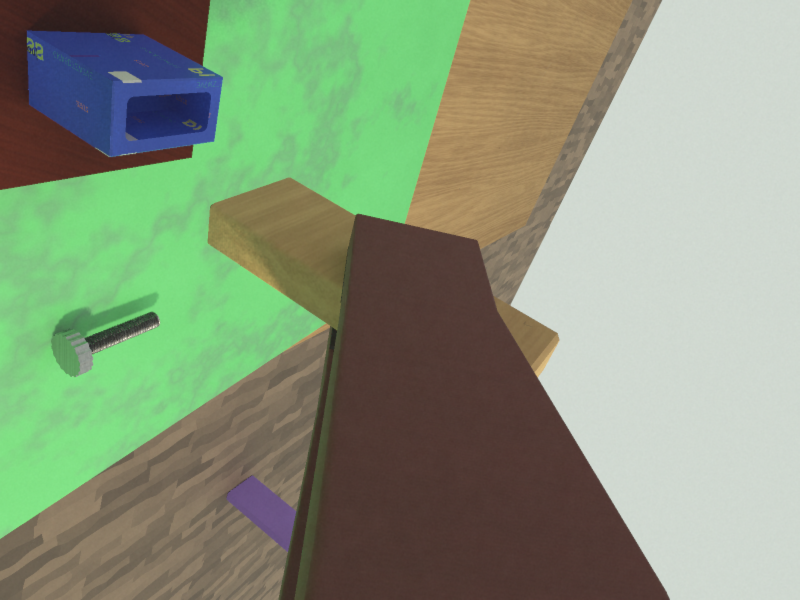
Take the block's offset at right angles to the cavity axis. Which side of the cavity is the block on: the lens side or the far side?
the lens side
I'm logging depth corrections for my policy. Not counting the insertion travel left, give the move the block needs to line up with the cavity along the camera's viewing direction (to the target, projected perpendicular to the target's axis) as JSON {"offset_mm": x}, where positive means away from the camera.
{"offset_mm": 5.3}
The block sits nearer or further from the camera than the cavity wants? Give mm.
Nearer, 5.3 mm.
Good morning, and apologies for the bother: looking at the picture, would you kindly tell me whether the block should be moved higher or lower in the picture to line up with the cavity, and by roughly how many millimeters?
Higher, by 8.6 mm
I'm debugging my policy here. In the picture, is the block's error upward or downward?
Downward
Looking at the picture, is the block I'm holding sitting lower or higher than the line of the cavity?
lower
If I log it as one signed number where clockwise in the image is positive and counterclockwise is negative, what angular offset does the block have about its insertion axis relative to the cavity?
-5°
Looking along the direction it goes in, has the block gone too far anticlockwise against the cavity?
Yes
